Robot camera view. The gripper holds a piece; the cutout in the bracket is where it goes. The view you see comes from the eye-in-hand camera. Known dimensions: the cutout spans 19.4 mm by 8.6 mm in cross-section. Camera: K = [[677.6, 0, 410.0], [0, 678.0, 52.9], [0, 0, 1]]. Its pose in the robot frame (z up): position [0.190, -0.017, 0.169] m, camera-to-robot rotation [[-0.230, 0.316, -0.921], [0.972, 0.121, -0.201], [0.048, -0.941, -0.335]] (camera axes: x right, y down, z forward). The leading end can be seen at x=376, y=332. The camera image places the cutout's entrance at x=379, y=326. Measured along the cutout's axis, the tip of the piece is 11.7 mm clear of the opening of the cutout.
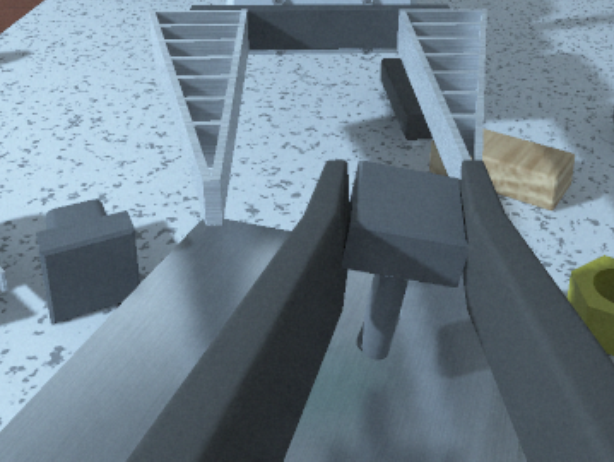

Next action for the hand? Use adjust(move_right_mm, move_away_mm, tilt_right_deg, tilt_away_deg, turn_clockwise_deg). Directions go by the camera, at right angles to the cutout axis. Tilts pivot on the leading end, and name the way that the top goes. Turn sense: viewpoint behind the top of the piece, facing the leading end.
adjust(0.7, 15.2, -10, 3, 14)
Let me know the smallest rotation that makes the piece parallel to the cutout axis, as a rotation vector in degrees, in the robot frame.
[10, -1, 0]
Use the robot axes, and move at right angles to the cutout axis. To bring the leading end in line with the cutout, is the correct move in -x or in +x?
-x
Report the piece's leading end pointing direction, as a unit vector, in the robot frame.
[-0.01, -0.17, -0.98]
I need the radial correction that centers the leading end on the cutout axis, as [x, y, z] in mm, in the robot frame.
[-14.9, -3.1, 0.0]
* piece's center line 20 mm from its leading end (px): x=393, y=264
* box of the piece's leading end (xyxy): [365, 308, 386, 359]
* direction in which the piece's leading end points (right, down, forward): [-0.21, 0.90, 0.37]
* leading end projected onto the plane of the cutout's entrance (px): x=374, y=372
